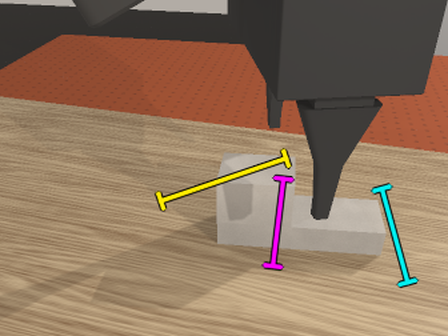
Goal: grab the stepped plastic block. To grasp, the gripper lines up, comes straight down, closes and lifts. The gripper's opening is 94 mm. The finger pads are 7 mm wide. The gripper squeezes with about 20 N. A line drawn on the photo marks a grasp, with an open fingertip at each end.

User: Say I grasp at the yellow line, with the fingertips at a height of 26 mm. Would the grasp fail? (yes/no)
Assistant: yes
